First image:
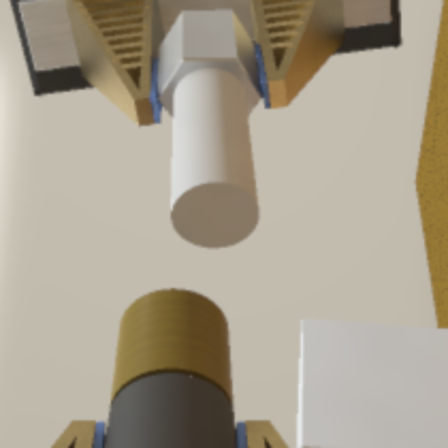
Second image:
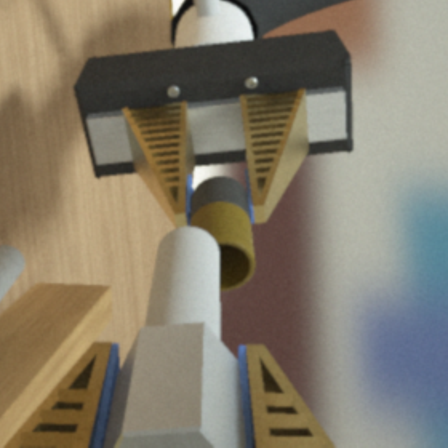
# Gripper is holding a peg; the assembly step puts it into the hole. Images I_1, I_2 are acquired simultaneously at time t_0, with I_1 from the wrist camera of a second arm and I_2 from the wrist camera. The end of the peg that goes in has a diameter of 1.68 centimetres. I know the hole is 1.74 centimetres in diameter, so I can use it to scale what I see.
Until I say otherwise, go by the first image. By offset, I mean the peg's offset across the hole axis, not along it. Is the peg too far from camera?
No
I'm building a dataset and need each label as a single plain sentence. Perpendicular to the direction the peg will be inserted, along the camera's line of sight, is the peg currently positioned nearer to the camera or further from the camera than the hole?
It is positioned nearer to the camera.
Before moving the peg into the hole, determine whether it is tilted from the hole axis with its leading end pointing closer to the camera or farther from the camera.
farther
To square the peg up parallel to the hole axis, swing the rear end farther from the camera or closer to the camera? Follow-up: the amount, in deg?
8° farther
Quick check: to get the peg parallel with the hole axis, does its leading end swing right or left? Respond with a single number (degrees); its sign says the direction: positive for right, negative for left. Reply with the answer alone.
0
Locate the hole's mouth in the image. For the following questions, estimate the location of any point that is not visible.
(174, 330)
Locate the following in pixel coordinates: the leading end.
(215, 216)
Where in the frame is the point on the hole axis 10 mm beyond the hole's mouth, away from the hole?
(175, 292)
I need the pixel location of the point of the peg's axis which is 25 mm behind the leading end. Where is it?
(211, 135)
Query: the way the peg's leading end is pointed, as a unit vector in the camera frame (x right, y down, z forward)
[0.00, 0.51, -0.86]
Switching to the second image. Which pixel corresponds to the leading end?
(187, 254)
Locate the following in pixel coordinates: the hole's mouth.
(221, 266)
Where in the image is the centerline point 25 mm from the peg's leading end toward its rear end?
(182, 318)
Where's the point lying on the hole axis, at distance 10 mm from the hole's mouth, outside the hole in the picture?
(222, 292)
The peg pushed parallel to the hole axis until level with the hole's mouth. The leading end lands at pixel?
(189, 225)
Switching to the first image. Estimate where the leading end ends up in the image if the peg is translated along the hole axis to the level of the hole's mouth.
(217, 257)
